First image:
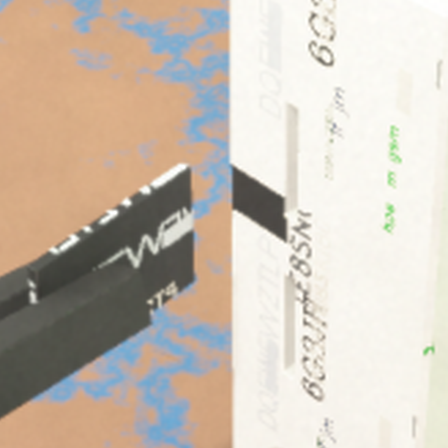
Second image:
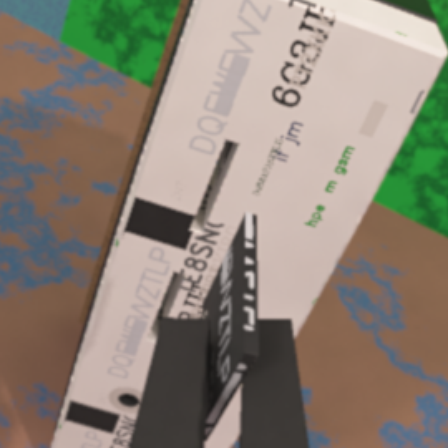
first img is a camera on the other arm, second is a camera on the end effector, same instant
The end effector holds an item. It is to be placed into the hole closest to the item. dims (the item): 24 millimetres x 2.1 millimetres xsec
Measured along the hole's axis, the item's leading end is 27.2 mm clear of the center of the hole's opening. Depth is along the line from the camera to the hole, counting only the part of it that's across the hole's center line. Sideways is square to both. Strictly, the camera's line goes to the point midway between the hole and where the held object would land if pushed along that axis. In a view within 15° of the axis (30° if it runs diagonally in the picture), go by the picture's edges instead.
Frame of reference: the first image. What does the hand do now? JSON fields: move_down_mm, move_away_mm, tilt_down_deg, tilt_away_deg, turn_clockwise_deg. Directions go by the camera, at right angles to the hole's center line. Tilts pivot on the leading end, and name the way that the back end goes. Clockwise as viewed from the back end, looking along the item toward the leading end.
{"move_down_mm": 0.4, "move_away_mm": 5.7, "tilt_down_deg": -3, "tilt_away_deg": 1, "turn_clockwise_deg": -1}
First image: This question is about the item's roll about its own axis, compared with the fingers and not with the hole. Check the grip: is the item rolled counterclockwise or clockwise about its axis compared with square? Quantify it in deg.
21° clockwise
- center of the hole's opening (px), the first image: (291, 163)
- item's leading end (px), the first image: (189, 222)
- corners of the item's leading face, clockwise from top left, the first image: (182, 162), (192, 167), (195, 280), (186, 275)
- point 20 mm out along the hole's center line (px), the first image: (207, 214)
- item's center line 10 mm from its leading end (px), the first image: (144, 254)
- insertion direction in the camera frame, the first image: [0.67, -0.36, 0.65]
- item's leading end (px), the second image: (228, 260)
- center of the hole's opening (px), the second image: (213, 188)
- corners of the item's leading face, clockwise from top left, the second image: (245, 211), (257, 214), (213, 304), (202, 302)
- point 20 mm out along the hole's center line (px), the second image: (205, 247)
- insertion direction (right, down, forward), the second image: [0.02, -0.47, 0.88]
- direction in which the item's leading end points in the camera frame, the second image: [-0.02, -0.51, 0.86]
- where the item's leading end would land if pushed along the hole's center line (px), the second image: (236, 177)
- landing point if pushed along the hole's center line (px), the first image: (306, 151)
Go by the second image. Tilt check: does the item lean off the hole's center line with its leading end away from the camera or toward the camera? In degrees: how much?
2° toward
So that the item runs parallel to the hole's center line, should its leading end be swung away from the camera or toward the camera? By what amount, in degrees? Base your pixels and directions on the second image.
2° away
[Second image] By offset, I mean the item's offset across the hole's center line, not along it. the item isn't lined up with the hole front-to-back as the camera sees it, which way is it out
forward, toward the camera
